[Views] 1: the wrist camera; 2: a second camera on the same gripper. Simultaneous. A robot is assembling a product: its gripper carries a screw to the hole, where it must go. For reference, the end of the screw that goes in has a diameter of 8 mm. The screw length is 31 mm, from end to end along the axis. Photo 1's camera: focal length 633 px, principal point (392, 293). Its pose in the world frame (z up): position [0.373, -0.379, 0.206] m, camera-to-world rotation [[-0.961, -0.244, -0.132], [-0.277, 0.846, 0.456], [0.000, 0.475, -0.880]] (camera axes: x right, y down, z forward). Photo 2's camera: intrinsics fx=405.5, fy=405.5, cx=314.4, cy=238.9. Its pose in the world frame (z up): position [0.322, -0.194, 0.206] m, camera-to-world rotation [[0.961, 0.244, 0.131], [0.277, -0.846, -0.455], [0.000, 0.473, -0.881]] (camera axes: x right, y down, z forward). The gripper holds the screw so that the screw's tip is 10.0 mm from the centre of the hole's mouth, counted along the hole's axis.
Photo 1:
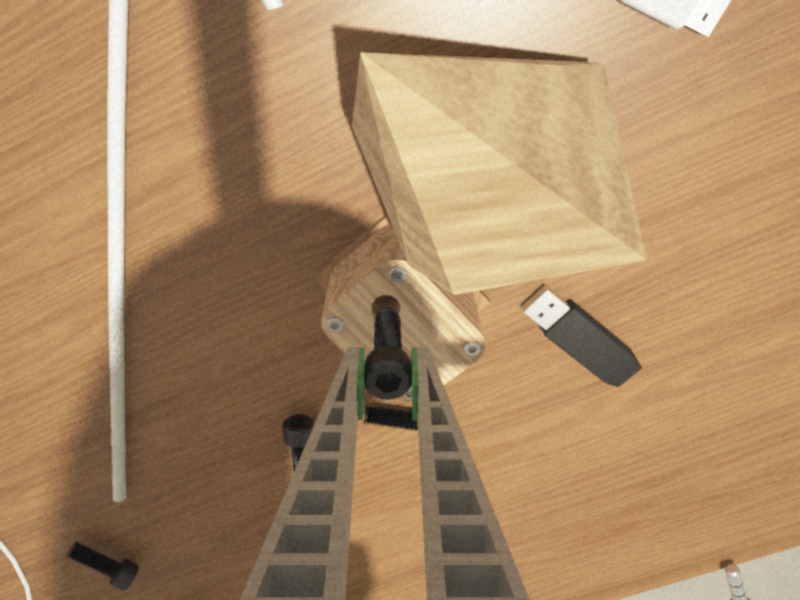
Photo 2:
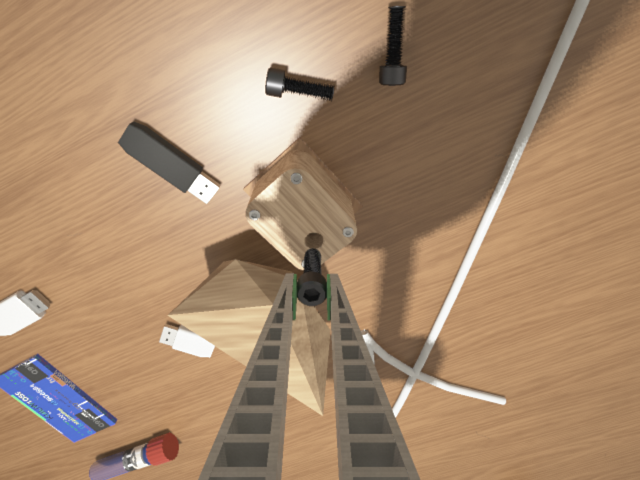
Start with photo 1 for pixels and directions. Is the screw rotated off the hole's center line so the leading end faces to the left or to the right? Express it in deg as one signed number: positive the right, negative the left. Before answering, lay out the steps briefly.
Leading end at (387, 319)
30 mm back along its center line: (388, 379)
If it were straight, that would be at (386, 379)
The difference has a component of 1.2 px to the right
At about 3.9 px/mm, that's 1.2 / 3.9 = 0.3 mm
Its tail end leans asin(0.3 / 30) = 1° that way, so its leading end points to the left
Answer: -1
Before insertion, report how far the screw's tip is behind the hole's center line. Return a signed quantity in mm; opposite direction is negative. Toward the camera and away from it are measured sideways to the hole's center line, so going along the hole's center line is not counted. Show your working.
Photo 1: leading end at (387, 319), hole at (386, 308)
Photo 2: leading end at (312, 255), hole at (314, 241)
Let g be the gap along the axis, d the offset away from photo 1's camera, and s the offset to the right in photo 1
s ≈ 0.5 mm
In photo 1 it looks 3.3 mm out along the axis: 0.5 g + 0.87 d = 3.3
In photo 2 it looks 6.4 mm out along the axis: 0.48 g - 0.88 d - 0.01 s = 6.4
Solving: g = 9.9 mm, d = -1.9 mm
Answer: -1.9
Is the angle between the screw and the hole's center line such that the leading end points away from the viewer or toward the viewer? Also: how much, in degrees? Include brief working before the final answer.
If it were straight, the screw would be seen about 31° from end-on
It's seen about 31° from end-on
Its tail end leans 31 - 31 = 0°
Answer: 0°
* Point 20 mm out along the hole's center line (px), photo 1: (385, 343)
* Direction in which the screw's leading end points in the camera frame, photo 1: [-0.01, -0.48, 0.88]
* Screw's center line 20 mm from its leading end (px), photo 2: (312, 279)
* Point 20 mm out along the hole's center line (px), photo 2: (313, 263)
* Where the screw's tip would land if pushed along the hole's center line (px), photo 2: (312, 244)
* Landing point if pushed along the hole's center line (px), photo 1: (387, 303)
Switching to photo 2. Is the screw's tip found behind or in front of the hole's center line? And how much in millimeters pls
1.9 mm behind
